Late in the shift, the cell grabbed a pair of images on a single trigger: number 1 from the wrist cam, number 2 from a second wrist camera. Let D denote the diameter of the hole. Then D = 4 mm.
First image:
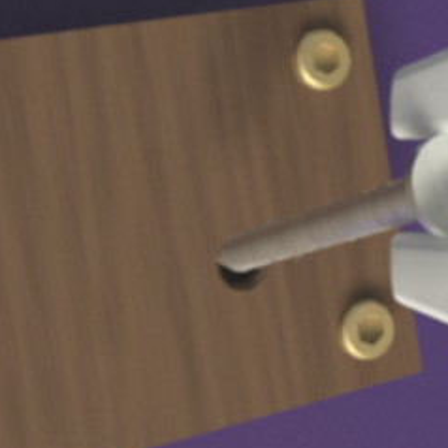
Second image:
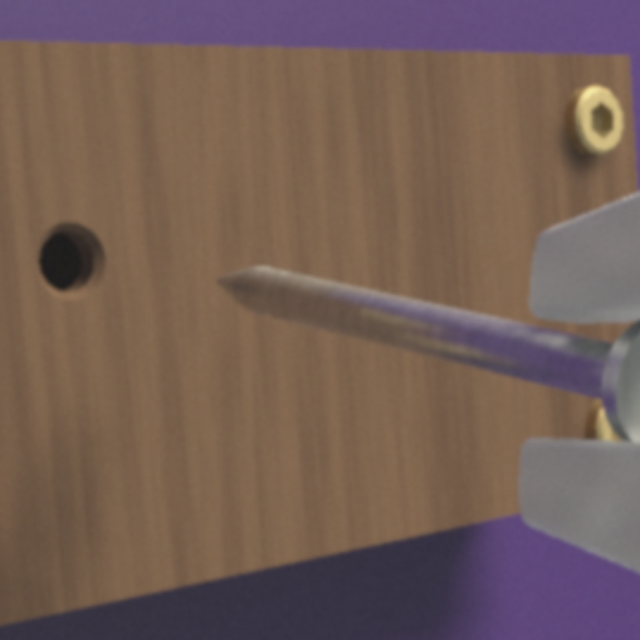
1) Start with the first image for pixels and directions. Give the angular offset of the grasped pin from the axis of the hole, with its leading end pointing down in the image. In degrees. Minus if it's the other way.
9
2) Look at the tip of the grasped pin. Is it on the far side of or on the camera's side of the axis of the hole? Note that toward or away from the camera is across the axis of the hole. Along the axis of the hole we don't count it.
camera's side
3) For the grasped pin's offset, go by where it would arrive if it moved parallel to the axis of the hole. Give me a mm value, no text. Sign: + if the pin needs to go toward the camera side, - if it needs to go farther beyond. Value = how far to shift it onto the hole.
-5.7
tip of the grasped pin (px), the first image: [218, 258]
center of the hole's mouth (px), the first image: [243, 262]
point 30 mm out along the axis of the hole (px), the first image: [405, 279]
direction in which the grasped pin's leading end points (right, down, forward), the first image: [-0.52, 0.16, 0.84]
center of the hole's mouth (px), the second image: [71, 261]
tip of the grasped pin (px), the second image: [218, 280]
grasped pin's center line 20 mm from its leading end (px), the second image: [417, 326]
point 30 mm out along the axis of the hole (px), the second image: [365, 244]
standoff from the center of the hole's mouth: 8.3 mm
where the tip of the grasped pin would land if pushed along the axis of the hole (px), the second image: [146, 283]
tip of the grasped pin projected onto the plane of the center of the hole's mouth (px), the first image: [182, 255]
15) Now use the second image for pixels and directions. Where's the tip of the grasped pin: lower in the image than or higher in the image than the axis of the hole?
lower
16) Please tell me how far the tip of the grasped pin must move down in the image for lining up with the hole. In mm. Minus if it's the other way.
-1.7
